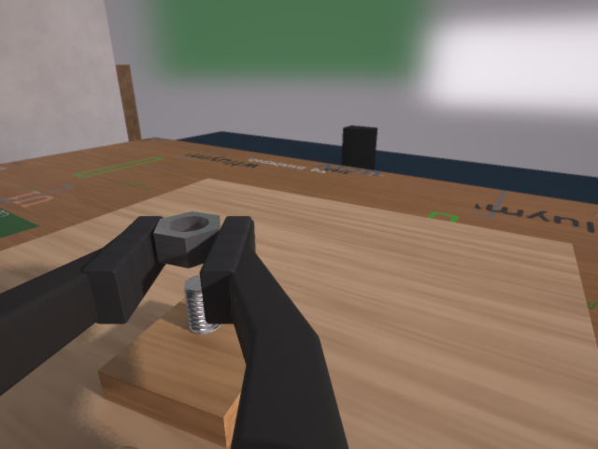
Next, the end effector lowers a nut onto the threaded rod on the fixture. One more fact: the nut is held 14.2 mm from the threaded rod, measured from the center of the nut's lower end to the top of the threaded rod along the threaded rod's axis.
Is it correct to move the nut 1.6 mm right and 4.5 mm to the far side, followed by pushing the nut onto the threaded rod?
Yes. It's already straight, so go ahead.
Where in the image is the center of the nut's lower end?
[192, 252]
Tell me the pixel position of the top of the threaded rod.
[200, 282]
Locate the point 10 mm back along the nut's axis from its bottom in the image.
[188, 224]
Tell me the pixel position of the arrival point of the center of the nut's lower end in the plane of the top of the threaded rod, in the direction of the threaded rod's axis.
[196, 289]
